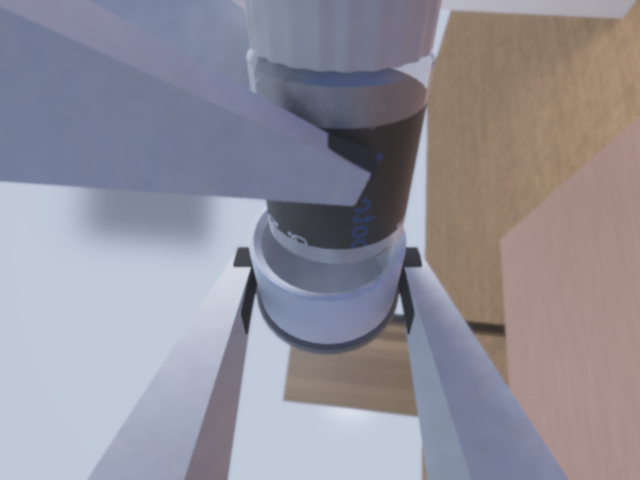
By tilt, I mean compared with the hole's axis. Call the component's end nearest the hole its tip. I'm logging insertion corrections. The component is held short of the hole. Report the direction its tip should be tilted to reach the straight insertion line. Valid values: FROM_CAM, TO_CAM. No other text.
FROM_CAM
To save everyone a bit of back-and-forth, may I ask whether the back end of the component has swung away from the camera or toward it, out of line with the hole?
Away
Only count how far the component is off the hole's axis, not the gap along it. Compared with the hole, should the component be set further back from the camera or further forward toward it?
Further forward
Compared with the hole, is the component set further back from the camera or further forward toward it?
Further back
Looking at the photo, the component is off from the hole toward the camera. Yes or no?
No
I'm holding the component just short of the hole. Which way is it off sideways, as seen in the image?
Right.
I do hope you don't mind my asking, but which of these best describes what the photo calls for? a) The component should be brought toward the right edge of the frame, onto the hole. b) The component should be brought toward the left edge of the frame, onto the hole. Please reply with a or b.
b
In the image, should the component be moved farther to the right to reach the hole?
No
